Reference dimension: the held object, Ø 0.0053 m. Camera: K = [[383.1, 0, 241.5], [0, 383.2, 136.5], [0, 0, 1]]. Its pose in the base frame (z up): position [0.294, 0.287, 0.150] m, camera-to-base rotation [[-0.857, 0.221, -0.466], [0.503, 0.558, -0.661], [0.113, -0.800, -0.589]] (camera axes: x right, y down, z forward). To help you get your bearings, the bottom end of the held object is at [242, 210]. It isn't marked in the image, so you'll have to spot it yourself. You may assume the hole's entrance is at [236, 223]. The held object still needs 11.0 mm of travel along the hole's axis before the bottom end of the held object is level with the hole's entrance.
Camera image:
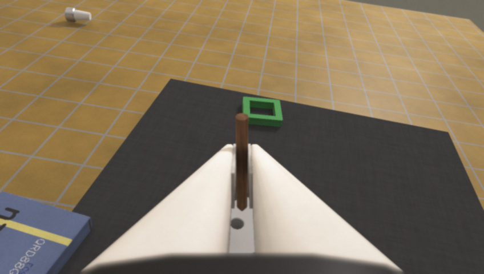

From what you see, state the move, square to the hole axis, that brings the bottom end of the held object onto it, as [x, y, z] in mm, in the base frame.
[0.6, -1.5, 0.0]
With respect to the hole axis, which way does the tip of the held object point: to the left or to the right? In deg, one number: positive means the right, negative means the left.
6
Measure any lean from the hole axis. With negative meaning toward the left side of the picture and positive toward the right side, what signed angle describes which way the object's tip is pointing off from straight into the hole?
+6°
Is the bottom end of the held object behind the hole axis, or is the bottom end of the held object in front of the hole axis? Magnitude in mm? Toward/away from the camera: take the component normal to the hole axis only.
0.8 mm in front
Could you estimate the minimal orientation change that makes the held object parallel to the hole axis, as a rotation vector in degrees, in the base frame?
[-3, -6, 0]
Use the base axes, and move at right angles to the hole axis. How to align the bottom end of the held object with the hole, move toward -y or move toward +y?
-y
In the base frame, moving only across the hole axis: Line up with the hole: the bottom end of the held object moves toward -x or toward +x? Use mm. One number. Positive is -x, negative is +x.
-0.6
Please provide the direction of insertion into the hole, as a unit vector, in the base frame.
[0.00, 0.00, -1.00]
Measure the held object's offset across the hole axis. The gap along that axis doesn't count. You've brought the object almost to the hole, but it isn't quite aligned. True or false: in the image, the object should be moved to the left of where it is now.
True
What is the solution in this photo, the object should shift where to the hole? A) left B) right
A
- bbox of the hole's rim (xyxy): [230, 218, 243, 228]
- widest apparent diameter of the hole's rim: 14 px
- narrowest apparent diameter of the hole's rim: 11 px
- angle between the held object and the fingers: 68°
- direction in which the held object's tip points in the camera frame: [0.00, 0.81, 0.59]
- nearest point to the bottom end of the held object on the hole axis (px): [239, 208]
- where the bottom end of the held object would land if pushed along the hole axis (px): [239, 225]
